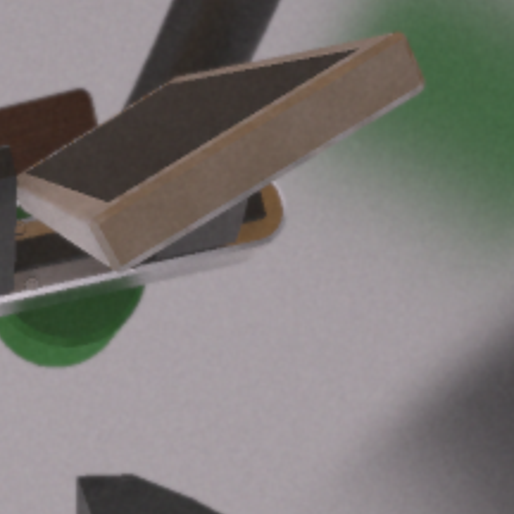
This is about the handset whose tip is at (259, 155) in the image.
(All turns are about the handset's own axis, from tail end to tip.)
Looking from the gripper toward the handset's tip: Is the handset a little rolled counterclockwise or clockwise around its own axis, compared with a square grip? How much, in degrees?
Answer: 19 degrees clockwise
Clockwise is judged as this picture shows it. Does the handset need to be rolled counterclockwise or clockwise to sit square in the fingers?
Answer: Clockwise
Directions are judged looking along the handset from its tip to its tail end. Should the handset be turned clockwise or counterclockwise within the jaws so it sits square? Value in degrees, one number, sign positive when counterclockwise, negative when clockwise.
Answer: -19
